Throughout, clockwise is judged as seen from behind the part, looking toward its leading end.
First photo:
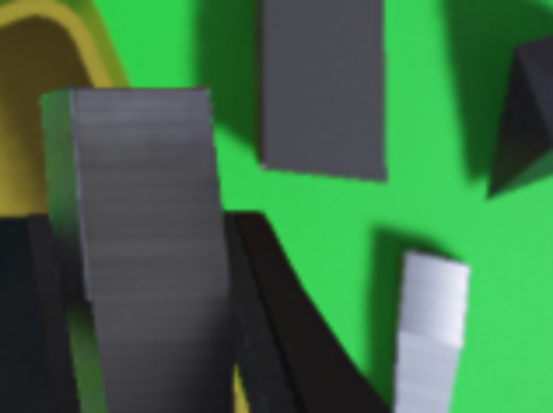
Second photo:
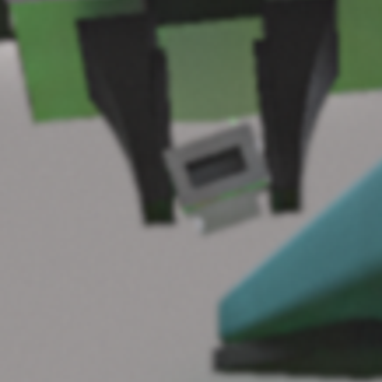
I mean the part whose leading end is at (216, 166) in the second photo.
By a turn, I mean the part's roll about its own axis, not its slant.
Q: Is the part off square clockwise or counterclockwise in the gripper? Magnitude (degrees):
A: clockwise, 14°

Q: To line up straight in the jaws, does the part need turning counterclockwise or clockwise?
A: counterclockwise
